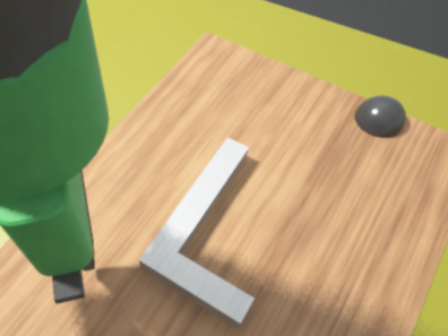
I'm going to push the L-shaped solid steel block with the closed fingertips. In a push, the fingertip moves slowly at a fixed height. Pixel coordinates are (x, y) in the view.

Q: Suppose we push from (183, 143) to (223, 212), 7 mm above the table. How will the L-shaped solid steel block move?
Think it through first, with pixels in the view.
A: In the view, it goes mostly down.
The center of mass is at (200, 229).
The push's line passes right of the center of mass.
Pushing down, right of the center of mass, turns it clockwise.
Answer: It slides, and turns clockwise by about 25° (seen from above).
